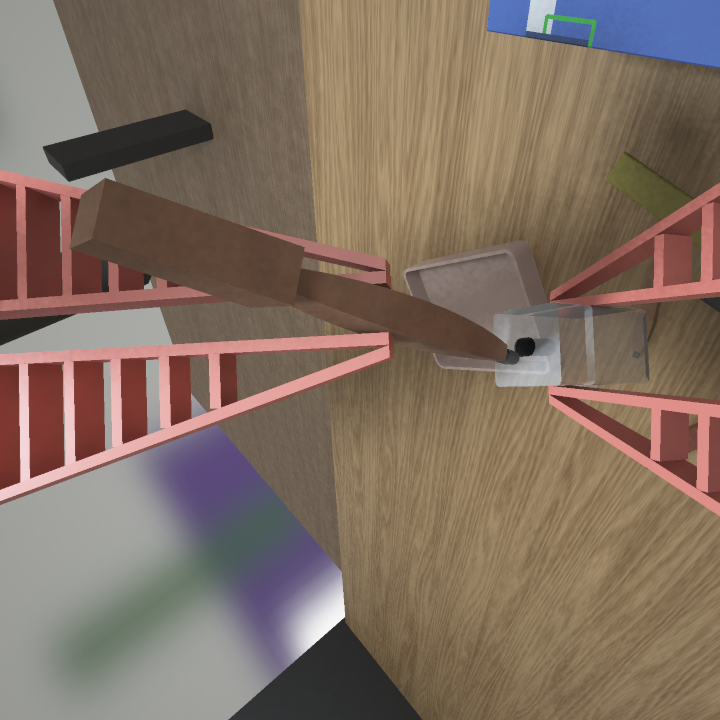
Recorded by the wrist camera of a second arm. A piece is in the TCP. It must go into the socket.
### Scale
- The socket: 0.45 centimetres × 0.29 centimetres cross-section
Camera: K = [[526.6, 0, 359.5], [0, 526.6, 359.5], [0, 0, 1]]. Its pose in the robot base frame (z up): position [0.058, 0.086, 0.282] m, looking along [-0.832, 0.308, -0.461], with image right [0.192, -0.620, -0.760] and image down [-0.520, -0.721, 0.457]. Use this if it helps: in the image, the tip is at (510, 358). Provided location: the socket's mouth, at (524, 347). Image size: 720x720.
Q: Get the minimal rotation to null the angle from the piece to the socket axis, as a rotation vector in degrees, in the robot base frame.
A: [1, -16, 7]
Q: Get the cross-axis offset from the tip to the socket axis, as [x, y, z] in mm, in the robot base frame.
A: [3.3, -0.2, -0.7]
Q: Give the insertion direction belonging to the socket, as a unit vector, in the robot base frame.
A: [-0.22, -0.41, -0.89]
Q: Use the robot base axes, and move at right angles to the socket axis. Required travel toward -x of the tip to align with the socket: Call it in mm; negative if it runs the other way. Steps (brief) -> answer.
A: Move toward the bottom of the picture ≈ -1.9 mm, along [-0.54, -0.71, 0.46]
Move away from the viewer ≈ -2.8 mm, along [-0.81, 0.58, -0.06]
x: -1.9 × -0.54 + -2.8 × -0.81 = 3.3 mm
So: -3.3
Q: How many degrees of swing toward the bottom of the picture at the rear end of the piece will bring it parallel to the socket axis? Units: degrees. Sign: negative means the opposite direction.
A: 10
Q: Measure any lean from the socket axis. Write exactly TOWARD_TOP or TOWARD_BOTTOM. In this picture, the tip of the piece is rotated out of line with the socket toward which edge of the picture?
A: TOWARD_BOTTOM
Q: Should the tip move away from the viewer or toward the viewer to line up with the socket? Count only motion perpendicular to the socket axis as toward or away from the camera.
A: Toward
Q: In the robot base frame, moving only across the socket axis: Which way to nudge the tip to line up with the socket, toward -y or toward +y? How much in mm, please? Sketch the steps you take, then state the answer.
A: Move toward the bottom of the picture ≈ -1.9 mm, along [-0.54, -0.71, 0.46]
Move away from the viewer ≈ -2.8 mm, along [-0.81, 0.58, -0.06]
y: -1.9 × -0.71 + -2.8 × 0.58 = -0.3 mm
So: 0.3 mm -y
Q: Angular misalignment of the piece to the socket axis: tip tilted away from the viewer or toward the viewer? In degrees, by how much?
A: 14 degrees away
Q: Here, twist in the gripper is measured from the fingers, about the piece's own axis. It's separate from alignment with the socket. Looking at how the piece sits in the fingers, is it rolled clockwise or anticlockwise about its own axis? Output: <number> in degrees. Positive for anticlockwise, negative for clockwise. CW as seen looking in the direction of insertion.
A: -6
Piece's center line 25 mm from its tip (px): (414, 325)
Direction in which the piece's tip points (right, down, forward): [0.73, 0.18, 0.66]
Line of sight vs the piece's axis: 34 degrees
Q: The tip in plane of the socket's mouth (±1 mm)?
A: Yes
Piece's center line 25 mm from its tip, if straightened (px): (386, 356)
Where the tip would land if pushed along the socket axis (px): (512, 358)
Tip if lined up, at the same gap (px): (522, 347)
